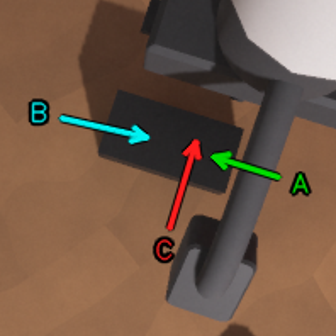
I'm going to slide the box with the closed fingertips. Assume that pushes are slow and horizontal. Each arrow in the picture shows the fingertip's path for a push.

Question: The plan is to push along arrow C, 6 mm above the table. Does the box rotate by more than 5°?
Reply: Yes
